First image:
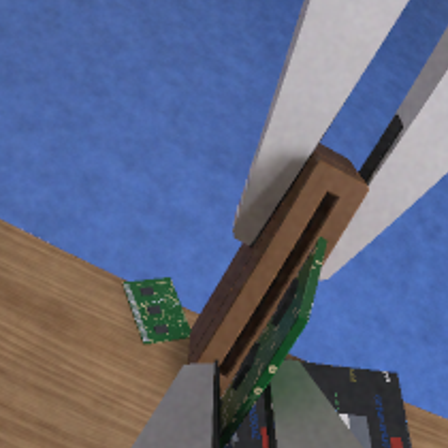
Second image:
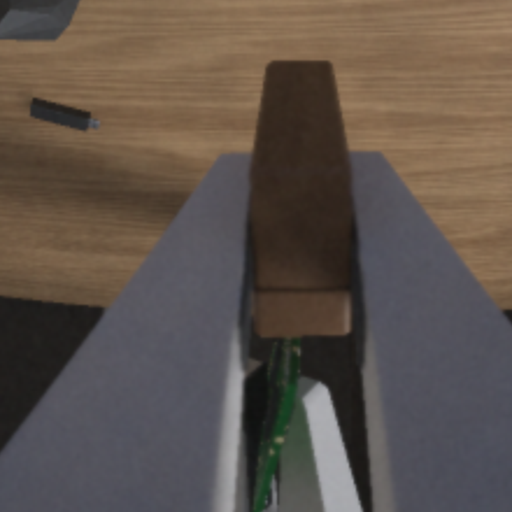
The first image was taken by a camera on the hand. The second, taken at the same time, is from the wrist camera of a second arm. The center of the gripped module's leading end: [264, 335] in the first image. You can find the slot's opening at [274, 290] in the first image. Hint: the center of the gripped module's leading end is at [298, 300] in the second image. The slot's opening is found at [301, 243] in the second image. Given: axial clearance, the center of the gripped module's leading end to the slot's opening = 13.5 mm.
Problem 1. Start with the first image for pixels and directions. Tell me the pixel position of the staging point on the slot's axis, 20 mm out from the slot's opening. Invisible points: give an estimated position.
[281, 334]
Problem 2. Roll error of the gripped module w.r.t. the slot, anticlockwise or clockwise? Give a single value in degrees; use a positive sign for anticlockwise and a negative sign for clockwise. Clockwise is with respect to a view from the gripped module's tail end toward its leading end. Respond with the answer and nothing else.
2
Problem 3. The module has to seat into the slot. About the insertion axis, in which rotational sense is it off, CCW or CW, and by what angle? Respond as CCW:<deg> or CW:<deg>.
CCW:2
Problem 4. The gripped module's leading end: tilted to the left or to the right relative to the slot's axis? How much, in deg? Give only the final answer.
12 degrees right
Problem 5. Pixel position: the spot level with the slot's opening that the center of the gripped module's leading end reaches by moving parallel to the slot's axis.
[261, 305]
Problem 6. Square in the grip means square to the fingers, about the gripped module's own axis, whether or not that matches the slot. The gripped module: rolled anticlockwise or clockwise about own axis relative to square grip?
Clockwise
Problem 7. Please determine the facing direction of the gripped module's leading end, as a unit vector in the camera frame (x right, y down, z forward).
[0.23, -0.20, 0.95]
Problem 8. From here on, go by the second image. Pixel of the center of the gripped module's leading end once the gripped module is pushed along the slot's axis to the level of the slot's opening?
[297, 231]
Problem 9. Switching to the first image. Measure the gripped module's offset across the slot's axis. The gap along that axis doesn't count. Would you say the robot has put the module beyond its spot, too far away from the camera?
Yes
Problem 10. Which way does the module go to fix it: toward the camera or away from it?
Toward the camera, 3.0 mm.
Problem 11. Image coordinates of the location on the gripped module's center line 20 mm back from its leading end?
[245, 387]
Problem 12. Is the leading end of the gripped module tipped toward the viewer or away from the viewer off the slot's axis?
Away
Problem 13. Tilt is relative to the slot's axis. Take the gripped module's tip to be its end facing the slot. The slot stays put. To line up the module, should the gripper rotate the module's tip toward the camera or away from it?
Rotate the tip 3° toward the camera.
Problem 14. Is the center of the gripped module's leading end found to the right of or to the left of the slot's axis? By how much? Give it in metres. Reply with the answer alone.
0.0031 m left
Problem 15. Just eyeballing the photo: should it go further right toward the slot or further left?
It should go further right.
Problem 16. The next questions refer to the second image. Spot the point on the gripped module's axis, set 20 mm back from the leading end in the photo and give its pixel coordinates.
[278, 383]
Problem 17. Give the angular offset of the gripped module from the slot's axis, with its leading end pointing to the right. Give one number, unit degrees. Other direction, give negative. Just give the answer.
11
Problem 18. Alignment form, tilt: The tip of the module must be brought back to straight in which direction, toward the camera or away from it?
The tip must be brought back 5° away from the camera.
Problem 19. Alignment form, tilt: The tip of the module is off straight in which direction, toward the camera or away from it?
The tip is off straight by 5° toward the camera.
